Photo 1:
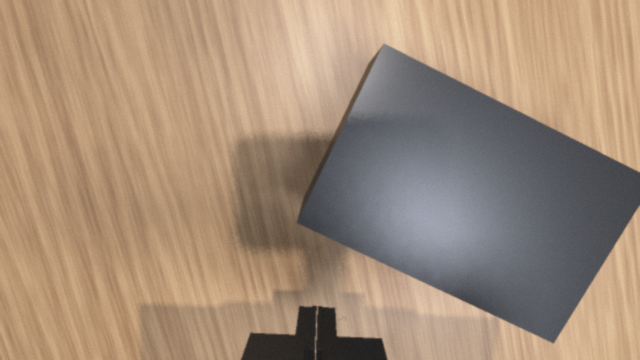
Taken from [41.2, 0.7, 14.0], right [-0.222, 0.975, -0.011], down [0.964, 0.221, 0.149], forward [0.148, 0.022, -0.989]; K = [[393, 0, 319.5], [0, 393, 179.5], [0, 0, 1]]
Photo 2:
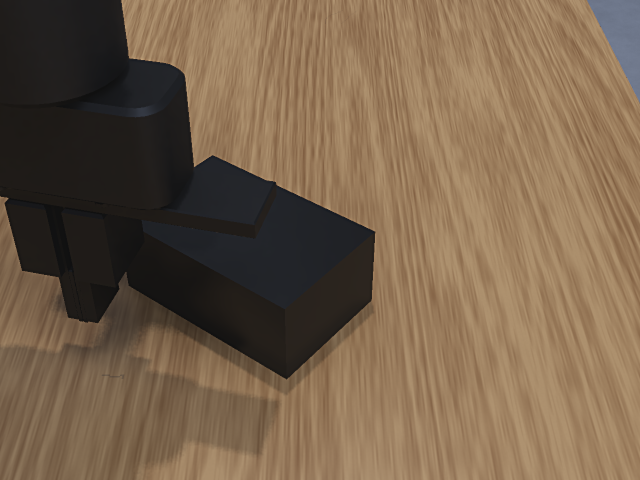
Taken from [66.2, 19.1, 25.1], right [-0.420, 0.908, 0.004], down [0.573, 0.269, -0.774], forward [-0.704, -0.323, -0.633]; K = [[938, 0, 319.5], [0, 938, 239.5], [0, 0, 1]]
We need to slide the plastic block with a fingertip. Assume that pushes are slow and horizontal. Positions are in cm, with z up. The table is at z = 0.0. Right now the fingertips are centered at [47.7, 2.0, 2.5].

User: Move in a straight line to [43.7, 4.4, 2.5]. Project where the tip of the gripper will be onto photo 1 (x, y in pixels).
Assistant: [424, 230]

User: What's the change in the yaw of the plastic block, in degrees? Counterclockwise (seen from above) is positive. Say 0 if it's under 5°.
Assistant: 0

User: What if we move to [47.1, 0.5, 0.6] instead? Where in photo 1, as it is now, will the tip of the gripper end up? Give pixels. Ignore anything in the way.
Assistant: [281, 279]

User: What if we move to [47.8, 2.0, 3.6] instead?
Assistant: [314, 355]

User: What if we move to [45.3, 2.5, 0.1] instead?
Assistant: [348, 241]

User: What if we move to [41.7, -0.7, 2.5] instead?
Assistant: [271, 125]

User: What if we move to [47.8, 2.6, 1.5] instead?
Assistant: [334, 324]
